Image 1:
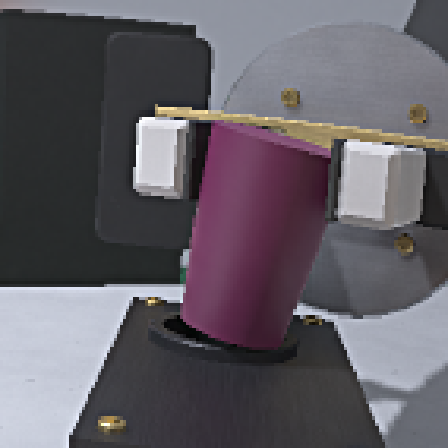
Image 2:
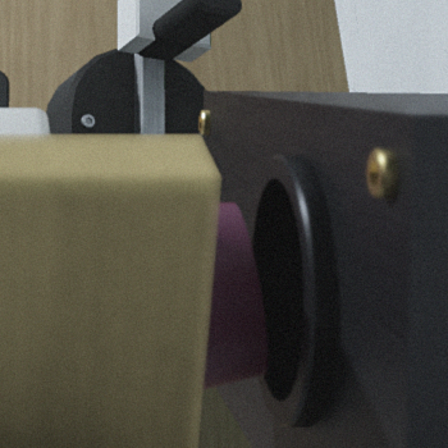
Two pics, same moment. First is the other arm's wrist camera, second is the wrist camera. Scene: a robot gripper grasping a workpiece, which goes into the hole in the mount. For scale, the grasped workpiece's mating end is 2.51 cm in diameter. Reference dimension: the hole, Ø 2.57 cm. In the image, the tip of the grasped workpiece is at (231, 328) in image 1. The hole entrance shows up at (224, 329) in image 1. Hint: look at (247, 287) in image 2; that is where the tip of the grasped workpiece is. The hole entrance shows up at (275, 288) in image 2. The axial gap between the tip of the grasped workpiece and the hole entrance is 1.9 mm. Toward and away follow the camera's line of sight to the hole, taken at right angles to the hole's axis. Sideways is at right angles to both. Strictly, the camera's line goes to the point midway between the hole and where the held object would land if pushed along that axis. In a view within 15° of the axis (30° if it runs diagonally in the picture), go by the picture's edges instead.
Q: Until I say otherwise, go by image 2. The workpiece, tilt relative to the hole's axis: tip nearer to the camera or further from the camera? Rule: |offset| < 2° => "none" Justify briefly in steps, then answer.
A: If it were straight, the workpiece would be seen about 78° from end-on
It's seen about 82° from end-on
Its back end leans 82 - 78 = 4° further from the camera, so its tip points nearer to the camera
=> nearer

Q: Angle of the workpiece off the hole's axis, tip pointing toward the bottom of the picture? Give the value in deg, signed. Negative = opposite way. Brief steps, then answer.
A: Tip at (247, 287)
10 mm back along its center line: (166, 298)
If it were straight, that would be at (165, 286)
The difference has a component of 12.2 px toward the bottom of the picture
At about 8.23 px/mm, that's 12.2 / 8.23 = 1.5 mm
Its back end leans asin(1.5 / 10) = 9° that way, so its tip points toward the top of the picture
=> -9

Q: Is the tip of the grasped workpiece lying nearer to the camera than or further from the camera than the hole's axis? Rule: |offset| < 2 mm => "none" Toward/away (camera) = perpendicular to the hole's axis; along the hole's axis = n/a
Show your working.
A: Image 2: tip at (247, 287), hole at (275, 288)
Image 1: tip at (231, 328), hole at (224, 329)
Let g be the gap along the axis, d the offset away from image 2's camera, and s the offset downward in image 2
s ≈ 0.0 mm
In image 2 it looks 3.3 mm out along the axis: 0.97 g + 0.23 d = 3.3
In image 1 it looks 0.5 mm out along the axis: 0.97 g - 0.22 d + 0.05 s = 0.5
Solving: g = 1.9 mm, d = 6.2 mm
=> further
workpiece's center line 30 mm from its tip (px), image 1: (270, 182)
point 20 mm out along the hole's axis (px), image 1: (233, 232)
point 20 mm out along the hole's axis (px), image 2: (103, 284)
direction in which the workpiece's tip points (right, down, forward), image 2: [0.99, -0.15, -0.08]
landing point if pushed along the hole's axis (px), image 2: (263, 287)
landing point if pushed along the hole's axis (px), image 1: (230, 337)

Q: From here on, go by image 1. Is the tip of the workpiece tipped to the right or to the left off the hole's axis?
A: left
